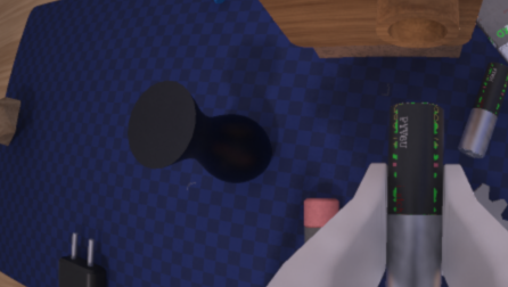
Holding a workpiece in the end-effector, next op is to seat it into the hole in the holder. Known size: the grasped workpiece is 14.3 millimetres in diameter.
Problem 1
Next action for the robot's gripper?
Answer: It's lined up and straight, so guide it straight in.
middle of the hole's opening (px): (417, 31)
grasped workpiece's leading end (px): (416, 108)
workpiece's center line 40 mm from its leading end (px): (413, 262)
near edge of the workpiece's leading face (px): (416, 101)
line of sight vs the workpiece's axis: 75°
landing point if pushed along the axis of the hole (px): (416, 31)
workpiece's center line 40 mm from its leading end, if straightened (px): (413, 262)
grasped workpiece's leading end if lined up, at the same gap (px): (416, 109)
